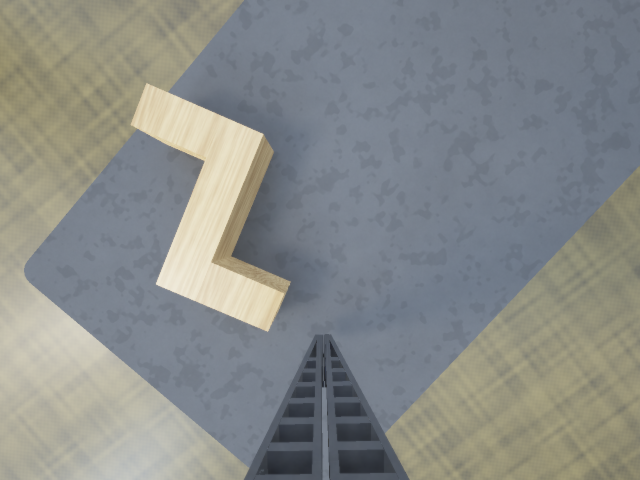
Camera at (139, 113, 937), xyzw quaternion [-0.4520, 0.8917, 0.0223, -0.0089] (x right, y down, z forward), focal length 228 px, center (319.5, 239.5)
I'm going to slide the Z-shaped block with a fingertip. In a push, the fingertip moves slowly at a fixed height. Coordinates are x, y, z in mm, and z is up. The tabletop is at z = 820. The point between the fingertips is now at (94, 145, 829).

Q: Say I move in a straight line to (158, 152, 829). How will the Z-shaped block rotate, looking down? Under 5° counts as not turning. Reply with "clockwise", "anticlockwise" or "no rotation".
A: clockwise
